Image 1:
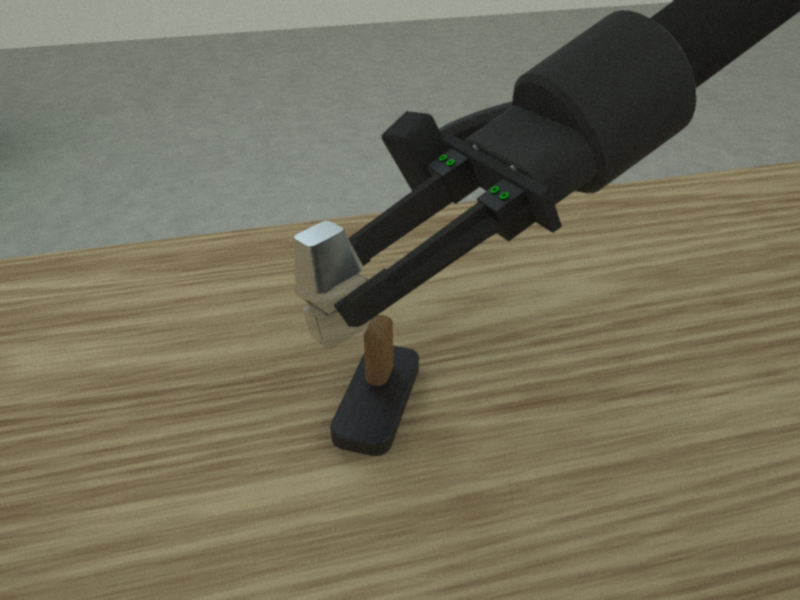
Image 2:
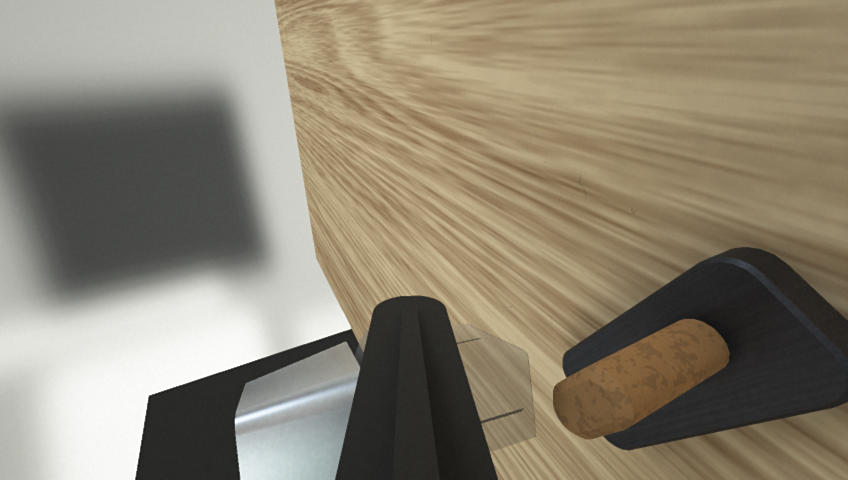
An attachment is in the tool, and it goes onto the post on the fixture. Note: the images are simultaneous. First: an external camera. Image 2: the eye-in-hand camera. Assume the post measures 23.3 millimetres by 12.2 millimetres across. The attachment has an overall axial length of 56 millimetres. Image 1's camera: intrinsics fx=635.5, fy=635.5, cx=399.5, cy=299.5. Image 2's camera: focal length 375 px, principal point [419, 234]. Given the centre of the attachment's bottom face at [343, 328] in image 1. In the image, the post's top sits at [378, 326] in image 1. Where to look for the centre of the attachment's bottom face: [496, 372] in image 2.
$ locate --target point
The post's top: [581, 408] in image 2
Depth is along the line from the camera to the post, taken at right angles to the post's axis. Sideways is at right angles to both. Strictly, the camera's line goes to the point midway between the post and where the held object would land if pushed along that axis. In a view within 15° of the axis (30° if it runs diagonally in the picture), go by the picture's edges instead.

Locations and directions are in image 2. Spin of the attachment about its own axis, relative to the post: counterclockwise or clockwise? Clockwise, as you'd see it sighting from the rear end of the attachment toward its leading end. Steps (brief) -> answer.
Across its leading end, its midline runs from [492, 334] to [500, 409]
Matched to the post, that would run from [482, 336] to [511, 412]
So it's rolled about 35° clockwise
Answer: clockwise
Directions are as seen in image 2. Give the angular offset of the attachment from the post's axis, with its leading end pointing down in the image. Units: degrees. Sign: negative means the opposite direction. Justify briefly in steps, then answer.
Leading end at [496, 372]
50 mm back along its center line: [277, 427]
If it were straight, that would be at [283, 467]
The difference has a component of 39.6 px up in the image
At about 5.53 px/mm, that's 39.6 / 5.53 = 7.2 mm
Its rear end leans asin(7.2 / 50) = 8° that way, so its leading end points down in the image
Answer: +8
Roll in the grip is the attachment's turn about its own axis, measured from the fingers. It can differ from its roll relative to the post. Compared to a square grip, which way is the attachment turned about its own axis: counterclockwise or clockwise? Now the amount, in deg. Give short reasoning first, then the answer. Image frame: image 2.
Across its leading end, its midline runs from [492, 334] to [500, 409]
Square in the fingers, that would run from [497, 337] to [495, 404]
So it's rolled about 14° counterclockwise
Answer: 14° counterclockwise
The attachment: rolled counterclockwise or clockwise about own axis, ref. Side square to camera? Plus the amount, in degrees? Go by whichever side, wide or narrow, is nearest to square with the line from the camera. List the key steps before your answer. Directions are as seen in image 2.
Across its leading end, its midline runs from [492, 334] to [500, 409]
Square to the camera, that would run from [485, 334] to [508, 412]
So it's rolled about 24° clockwise
Answer: 24° clockwise
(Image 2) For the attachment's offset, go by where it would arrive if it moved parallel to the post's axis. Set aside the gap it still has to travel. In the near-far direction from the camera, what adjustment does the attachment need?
Move it nearer the camera.
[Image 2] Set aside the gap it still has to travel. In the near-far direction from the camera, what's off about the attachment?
It's too far from the camera.
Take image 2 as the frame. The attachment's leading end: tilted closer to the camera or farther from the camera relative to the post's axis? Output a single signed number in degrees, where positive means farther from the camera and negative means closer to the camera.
0
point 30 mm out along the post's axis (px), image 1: [376, 279]
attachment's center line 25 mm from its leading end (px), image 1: [332, 288]
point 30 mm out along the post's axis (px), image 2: [455, 478]
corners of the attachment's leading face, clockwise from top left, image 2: [465, 322], [528, 351], [537, 439], [472, 387]
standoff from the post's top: 6.4 mm
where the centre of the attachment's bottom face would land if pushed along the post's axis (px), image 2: [517, 362]
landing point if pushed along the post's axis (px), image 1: [343, 337]
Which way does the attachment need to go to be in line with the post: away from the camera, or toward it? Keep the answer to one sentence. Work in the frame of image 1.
It needs to go away from the camera.
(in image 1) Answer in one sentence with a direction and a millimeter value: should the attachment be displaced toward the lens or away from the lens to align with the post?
It should be displaced 7.7 mm away from the lens.
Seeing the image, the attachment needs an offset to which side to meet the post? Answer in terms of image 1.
The right
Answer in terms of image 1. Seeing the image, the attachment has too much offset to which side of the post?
The left
